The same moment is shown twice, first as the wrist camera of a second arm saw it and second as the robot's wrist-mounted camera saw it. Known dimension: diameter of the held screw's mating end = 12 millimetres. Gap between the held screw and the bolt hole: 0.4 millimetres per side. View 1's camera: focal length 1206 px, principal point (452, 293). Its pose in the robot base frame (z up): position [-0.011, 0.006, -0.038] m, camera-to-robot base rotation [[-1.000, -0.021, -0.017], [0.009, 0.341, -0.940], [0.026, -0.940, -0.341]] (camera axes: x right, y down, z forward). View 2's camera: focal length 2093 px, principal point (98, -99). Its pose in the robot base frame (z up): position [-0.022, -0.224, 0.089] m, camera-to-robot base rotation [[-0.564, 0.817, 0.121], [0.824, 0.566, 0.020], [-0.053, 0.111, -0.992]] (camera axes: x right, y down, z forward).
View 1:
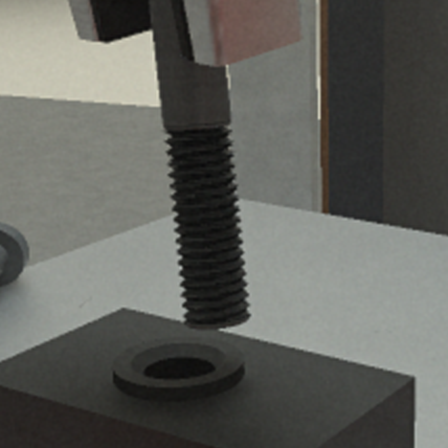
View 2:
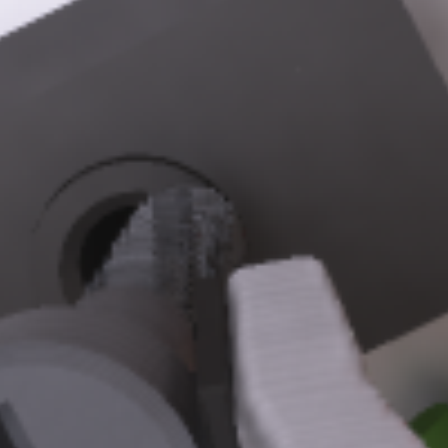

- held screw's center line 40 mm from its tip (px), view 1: (194, 94)
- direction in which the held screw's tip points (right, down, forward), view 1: [0.05, 0.97, 0.24]
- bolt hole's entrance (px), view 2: (138, 269)
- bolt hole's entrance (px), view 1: (178, 360)

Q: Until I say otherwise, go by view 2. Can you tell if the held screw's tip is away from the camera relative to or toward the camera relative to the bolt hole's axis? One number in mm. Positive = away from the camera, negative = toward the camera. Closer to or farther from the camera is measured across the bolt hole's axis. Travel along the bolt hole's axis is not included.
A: -6

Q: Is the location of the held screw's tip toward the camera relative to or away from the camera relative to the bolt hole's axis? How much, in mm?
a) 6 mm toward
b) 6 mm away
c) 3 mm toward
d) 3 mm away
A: a
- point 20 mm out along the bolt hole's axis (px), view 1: (173, 255)
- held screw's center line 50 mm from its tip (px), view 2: (94, 414)

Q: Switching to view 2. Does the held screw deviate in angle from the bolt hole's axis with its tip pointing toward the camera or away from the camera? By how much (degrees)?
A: toward, 1°
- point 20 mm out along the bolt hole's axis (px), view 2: (131, 329)

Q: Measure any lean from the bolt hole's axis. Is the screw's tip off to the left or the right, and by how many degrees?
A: The right, 8°
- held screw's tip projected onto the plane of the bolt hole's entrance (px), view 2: (188, 218)
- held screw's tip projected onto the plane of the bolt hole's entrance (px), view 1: (219, 363)
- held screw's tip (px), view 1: (217, 321)
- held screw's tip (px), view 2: (187, 240)
